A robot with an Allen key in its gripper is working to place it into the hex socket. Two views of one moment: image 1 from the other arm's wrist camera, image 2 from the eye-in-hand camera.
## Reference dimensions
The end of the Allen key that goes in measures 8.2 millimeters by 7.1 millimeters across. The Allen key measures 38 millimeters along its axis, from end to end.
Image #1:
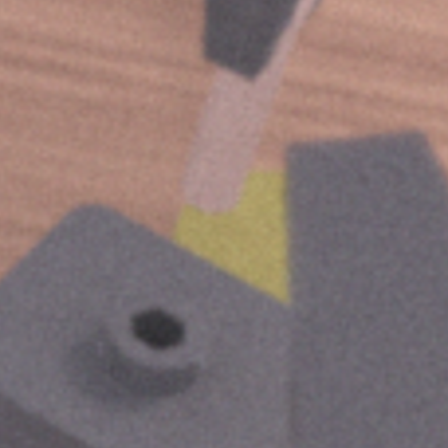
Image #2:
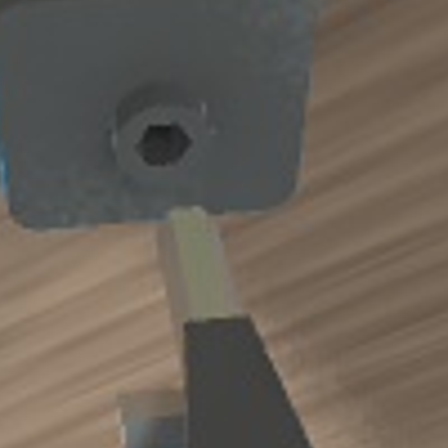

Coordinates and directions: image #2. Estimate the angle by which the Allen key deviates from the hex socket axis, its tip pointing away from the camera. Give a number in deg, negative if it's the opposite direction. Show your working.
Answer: If it were straight, the Allen key would be seen about 43° from end-on
It's seen about 40° from end-on
Its back end leans 43 - 40 = 3° closer to the camera, so its tip points farther from the camera
Answer: +3

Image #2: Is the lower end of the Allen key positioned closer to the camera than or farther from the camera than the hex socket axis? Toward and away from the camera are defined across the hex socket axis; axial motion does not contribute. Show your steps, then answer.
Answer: Image #2: tip at (185, 226), hex socket at (163, 145)
Image #1: tip at (207, 196), hex socket at (158, 329)
Let g be the gap along the axis, d the offset away from image #2's camera, and s the offset to the right in image #2
s ≈ 0.6 mm
In image #2 it looks 11.1 mm out along the axis: 0.62 g + 0.78 d = 11.1
In image #1 it looks 18.6 mm out along the axis: 0.71 g - 0.69 d - 0.09 s = 18.6
Solving: g = 22.6 mm, d = -3.8 mm
Answer: Closer
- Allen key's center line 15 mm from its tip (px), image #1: (236, 108)
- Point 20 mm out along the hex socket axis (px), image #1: (190, 225)
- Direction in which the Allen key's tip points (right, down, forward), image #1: [-0.14, 0.74, 0.66]
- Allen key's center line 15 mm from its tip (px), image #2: (202, 303)
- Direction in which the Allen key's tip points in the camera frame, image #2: [0.00, -0.68, 0.74]
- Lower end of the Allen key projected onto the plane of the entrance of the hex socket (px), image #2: (163, 124)
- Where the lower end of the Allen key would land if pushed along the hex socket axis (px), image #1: (170, 314)
